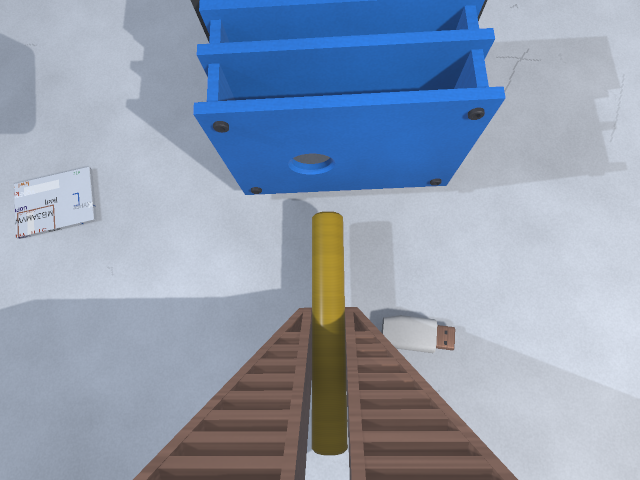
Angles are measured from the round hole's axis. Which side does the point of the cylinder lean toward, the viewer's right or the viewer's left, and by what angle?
The viewer's right, 2°
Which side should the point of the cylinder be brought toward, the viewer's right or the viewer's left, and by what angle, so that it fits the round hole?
The viewer's left, 2°
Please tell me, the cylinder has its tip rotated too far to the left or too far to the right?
Too far to the right.
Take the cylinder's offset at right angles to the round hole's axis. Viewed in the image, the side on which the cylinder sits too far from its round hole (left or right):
Right
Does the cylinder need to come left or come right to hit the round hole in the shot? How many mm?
Left, 5 mm
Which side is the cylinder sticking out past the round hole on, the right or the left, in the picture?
right
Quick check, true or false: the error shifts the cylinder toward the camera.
False
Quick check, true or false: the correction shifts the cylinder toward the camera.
True
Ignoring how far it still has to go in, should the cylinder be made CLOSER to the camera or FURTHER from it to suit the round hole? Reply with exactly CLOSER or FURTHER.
CLOSER
